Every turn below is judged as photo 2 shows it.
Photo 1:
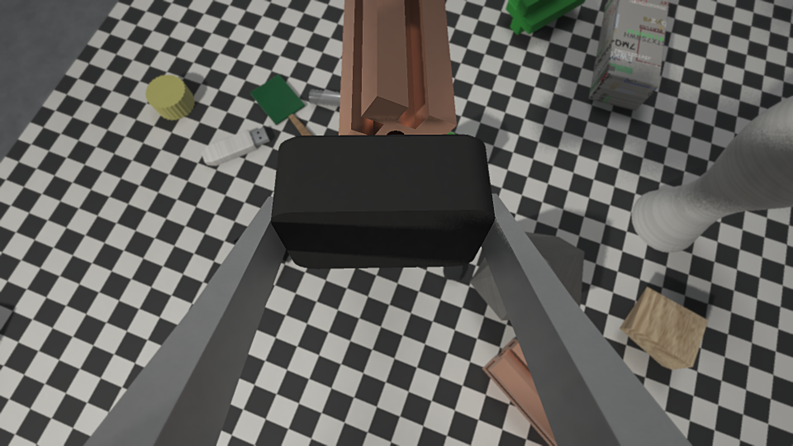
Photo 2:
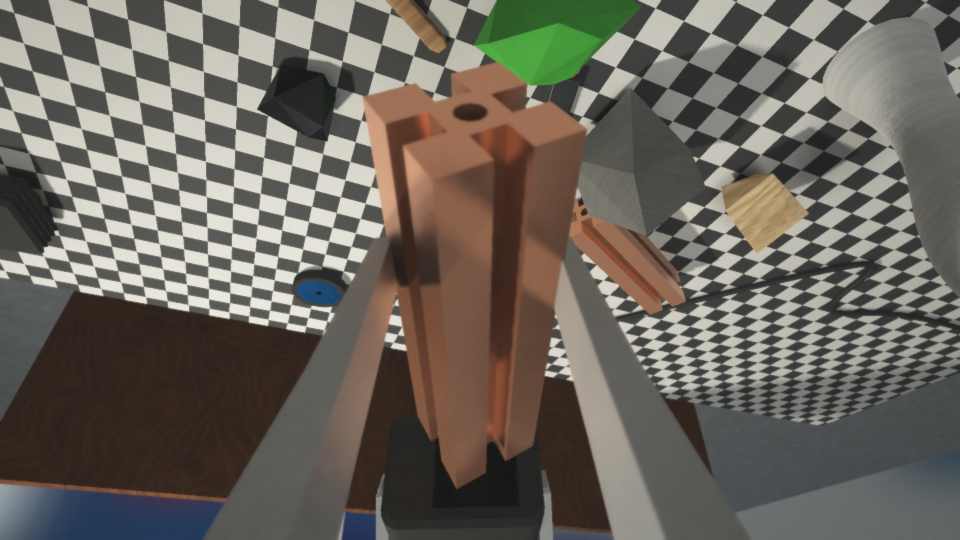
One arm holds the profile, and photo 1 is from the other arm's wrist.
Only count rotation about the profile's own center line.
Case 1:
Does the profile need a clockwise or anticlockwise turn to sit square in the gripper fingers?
clockwise
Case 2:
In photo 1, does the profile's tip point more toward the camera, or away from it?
toward
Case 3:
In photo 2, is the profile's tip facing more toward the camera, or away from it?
away
